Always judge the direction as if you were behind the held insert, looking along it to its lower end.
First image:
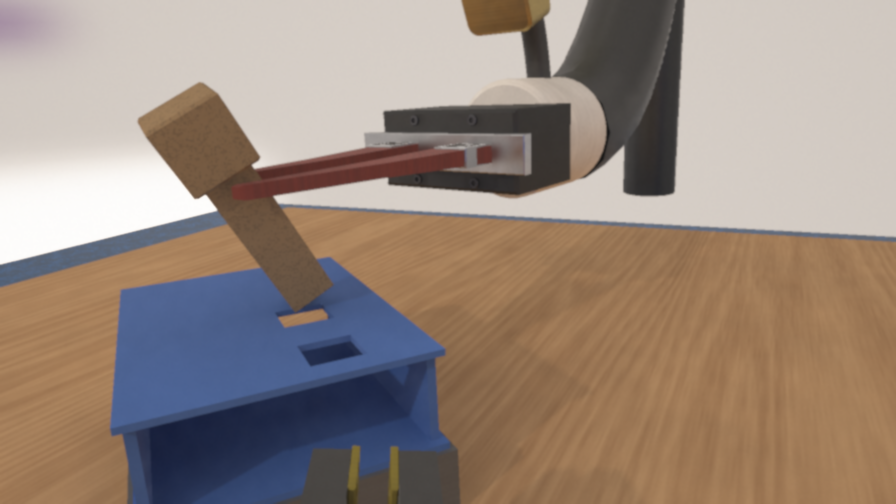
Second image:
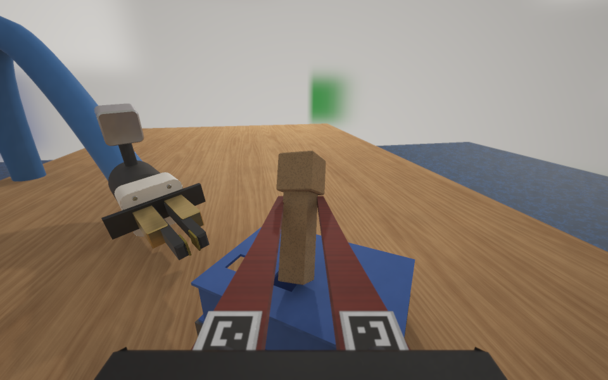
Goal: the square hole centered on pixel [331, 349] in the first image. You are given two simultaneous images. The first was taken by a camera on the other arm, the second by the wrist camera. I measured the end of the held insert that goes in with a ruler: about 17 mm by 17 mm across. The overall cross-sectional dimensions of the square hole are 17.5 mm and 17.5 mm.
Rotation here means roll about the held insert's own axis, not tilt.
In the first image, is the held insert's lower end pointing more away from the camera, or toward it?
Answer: away

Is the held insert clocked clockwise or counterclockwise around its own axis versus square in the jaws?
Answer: clockwise

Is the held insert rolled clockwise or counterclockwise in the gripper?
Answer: clockwise
